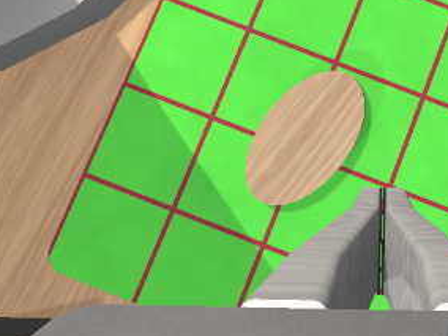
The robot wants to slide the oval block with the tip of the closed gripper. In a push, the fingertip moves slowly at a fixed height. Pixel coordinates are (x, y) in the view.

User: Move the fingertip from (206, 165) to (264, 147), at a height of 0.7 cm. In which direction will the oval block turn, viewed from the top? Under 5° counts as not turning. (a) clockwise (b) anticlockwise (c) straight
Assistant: c
